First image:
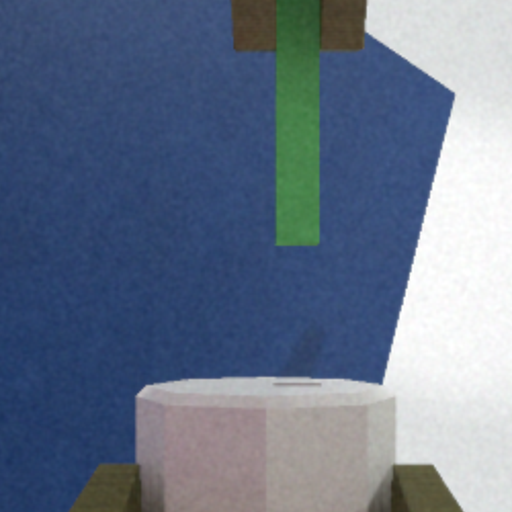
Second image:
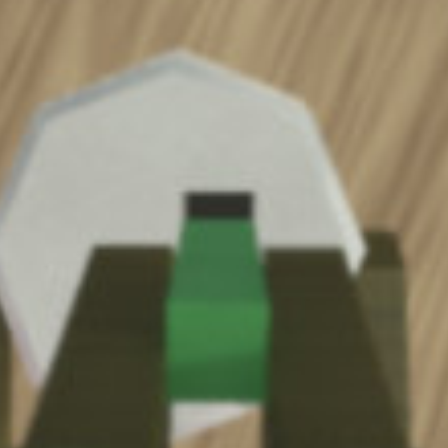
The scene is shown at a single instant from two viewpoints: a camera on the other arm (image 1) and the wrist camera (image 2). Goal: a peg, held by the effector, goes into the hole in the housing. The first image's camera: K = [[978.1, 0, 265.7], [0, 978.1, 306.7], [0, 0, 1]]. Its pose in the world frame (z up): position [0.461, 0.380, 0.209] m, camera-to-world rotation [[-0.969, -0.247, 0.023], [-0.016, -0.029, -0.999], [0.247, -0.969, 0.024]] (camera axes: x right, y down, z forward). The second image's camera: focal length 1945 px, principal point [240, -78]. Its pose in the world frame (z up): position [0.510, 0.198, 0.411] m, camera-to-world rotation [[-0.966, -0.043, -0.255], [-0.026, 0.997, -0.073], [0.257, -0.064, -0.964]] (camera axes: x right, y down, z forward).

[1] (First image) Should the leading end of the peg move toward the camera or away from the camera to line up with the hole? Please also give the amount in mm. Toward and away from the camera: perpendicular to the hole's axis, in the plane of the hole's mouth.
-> 0.0 mm
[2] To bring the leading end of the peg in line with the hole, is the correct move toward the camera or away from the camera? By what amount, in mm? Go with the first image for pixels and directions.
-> 0.0 mm
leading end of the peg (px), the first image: [297, 244]
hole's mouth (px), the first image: [297, 384]
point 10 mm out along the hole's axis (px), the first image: [297, 324]
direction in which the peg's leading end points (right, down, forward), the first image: [0.00, 1.00, 0.00]
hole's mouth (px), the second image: [218, 228]
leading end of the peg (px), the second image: [218, 255]
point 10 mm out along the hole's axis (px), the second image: [218, 239]
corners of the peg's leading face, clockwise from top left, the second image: [182, 219], [254, 219], [253, 292], [181, 291]
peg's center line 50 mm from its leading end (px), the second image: [217, 343]
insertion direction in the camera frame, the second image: [-0.01, 0.04, 1.00]
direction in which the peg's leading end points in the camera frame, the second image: [-0.01, 0.04, 1.00]
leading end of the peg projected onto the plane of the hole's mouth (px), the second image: [218, 228]
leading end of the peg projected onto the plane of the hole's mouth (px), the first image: [297, 384]
